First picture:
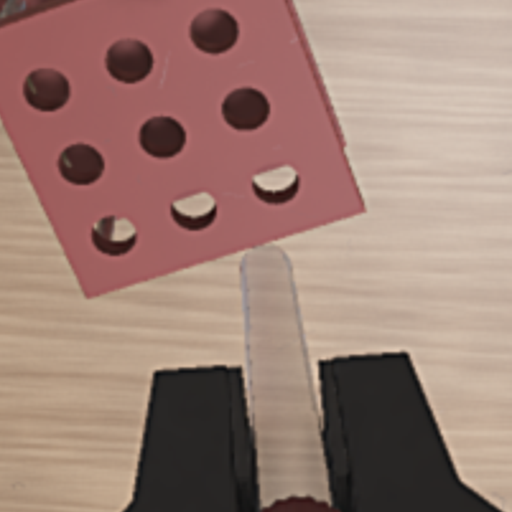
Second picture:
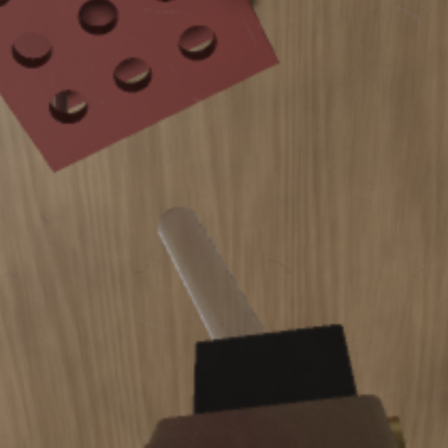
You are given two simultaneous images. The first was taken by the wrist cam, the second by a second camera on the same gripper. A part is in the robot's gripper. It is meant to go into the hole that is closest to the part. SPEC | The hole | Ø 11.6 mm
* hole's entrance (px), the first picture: [245, 109]
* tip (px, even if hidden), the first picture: [265, 266]
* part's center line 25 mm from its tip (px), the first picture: [274, 333]
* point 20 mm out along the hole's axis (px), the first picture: [249, 148]
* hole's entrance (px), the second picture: [132, 75]
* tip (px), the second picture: [176, 222]
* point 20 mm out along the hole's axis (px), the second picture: [138, 108]
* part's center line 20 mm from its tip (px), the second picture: [208, 280]
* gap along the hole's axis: 71.5 mm
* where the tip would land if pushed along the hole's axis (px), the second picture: [146, 73]
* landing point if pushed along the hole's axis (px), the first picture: [246, 94]

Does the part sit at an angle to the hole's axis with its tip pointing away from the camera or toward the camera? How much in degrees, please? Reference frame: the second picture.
0°

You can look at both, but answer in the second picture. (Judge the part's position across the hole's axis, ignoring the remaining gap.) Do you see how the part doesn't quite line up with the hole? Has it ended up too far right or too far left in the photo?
It's ended up too far right.

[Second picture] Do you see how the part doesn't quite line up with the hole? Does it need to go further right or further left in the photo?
It needs to go further left.

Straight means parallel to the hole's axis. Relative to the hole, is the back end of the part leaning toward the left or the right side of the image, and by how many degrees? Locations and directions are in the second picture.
Toward the right side, 11 degrees
